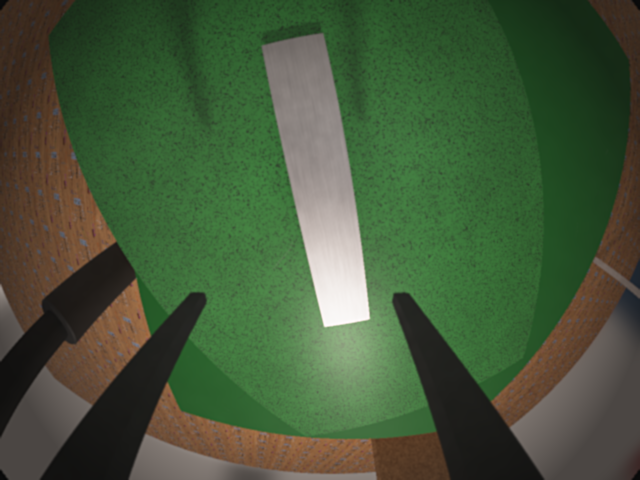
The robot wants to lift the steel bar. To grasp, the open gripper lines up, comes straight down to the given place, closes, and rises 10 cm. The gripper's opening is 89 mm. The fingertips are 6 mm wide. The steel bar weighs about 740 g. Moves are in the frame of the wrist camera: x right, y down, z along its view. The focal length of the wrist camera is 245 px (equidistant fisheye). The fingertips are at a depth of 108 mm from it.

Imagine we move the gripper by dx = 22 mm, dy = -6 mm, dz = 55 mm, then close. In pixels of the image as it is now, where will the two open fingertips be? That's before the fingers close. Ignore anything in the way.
[270, 271] and [399, 269]

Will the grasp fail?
Yes.
